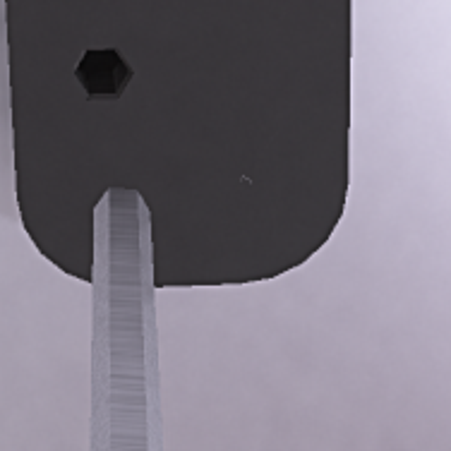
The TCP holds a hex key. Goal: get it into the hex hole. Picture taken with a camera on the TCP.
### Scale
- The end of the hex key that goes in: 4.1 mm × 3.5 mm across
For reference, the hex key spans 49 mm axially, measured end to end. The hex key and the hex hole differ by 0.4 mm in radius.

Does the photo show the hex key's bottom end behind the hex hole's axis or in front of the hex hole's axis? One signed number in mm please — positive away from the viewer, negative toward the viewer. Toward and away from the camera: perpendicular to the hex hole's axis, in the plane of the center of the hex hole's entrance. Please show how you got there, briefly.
Tip at (121, 209), hex hole at (101, 73)
Gap along the axis ≈ 24.8 mm
Pushed straight in, it lands at (102, 65)
Its miss has a component of 7.6 px toward the viewer
Scale that way ≈ 10.31 px/mm
Offset = 7.6 / 10.31 = 0.7 mm
So: -0.7

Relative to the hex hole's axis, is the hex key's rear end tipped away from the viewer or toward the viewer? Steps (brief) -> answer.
If it were straight, the hex key would be seen about 30° from end-on
It's seen about 29° from end-on
Its rear end leans 30 - 29 = 1° toward the viewer, so its tip points away from the viewer
So: Toward

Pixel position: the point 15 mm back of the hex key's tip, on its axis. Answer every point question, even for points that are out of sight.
(124, 325)

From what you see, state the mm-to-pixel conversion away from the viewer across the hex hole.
10.3

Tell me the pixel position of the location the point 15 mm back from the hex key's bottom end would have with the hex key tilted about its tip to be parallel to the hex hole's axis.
(137, 329)
